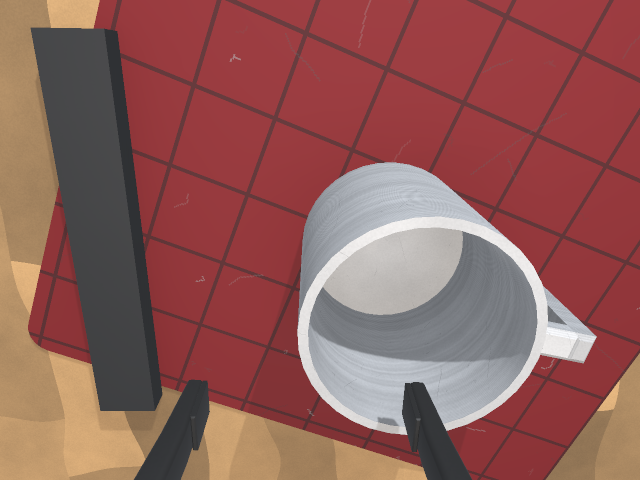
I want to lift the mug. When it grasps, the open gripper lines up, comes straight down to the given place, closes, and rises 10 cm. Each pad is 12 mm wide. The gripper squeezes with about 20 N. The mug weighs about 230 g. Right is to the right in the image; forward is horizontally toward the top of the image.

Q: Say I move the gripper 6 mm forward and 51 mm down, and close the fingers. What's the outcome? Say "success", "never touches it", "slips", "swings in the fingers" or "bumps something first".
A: success
